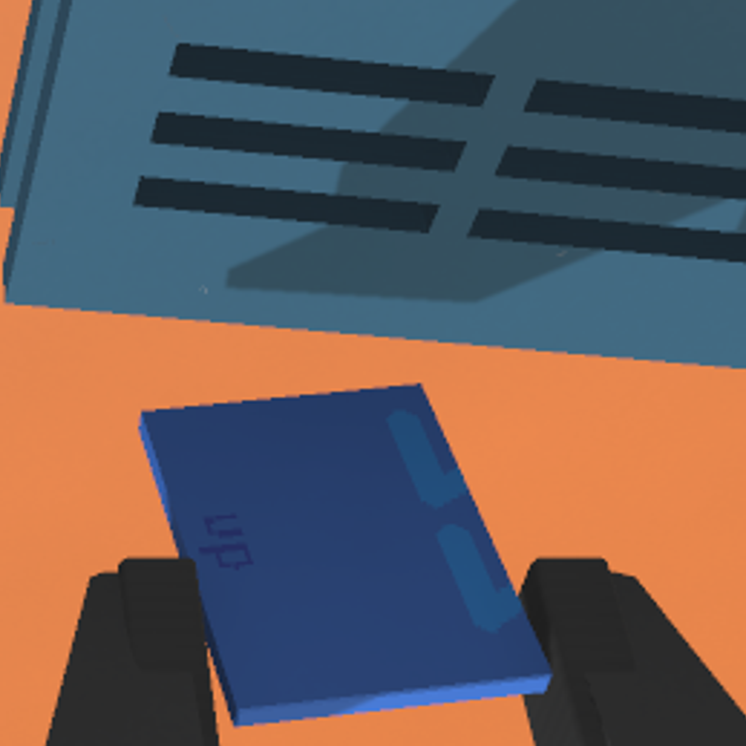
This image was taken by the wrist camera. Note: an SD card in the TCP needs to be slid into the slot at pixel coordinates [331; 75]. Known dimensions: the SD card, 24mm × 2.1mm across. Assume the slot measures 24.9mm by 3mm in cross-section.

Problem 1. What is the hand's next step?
Swing the SD card's tail end 8° left, pivoting on its leading end. Twist it 7° clockwise, as seen from its tail end. Shift the SD card 9.0 mm right and 24.3 mm towards the camera. Then slide it straight in.
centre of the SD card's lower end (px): (279, 404)
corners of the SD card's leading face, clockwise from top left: (140, 409), (420, 381), (415, 399), (137, 427)
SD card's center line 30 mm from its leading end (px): (386, 681)
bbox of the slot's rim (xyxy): [167, 42, 495, 107]
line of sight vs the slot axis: 37°
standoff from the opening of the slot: 9.4 mm
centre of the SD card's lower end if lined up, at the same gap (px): (349, 152)
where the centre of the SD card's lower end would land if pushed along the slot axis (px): (265, 328)
